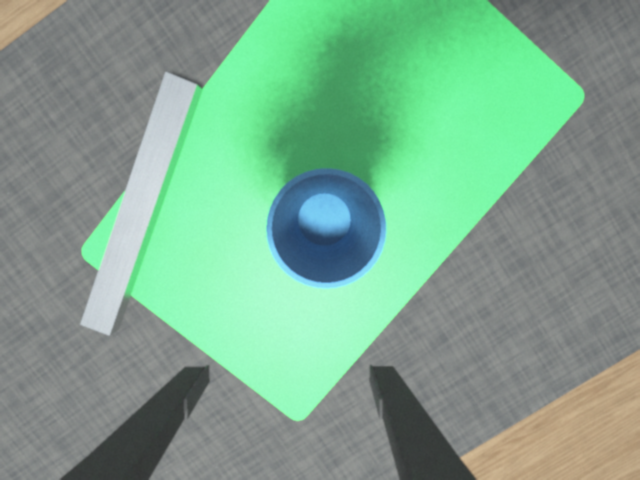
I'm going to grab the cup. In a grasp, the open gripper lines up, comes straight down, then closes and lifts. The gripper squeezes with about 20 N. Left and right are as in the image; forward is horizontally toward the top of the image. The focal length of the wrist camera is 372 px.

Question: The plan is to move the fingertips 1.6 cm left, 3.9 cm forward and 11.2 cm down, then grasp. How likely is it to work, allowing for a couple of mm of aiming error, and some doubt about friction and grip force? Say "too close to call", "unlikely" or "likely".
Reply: too close to call

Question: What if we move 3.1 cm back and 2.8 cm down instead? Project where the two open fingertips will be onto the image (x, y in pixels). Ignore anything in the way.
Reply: (232, 410) and (359, 410)

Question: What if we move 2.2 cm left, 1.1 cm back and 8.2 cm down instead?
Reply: (213, 322) and (309, 321)

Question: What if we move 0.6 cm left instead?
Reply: (192, 373) and (352, 372)

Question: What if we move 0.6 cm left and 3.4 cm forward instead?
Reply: (186, 273) and (351, 272)

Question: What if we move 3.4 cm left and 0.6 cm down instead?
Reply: (117, 365) and (270, 365)

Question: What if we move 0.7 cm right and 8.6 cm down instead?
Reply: (266, 300) and (361, 300)

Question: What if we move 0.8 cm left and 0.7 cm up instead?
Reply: (176, 384) and (345, 383)
